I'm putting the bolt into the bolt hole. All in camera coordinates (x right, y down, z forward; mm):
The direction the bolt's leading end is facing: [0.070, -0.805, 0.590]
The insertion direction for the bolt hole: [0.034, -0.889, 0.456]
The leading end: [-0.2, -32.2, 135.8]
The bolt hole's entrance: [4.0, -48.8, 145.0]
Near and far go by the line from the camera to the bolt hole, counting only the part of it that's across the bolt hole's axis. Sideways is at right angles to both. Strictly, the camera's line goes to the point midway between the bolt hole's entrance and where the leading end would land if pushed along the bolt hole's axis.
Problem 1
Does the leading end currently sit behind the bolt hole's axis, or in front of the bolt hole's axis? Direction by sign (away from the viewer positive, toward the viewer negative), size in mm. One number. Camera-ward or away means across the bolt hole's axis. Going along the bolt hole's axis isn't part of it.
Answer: -0.6
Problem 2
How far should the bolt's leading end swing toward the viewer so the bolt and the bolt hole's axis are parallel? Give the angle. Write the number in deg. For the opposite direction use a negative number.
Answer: 9.0
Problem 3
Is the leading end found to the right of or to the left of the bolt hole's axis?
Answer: left
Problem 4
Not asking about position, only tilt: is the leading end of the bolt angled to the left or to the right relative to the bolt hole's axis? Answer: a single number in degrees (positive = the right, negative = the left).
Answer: 2.2
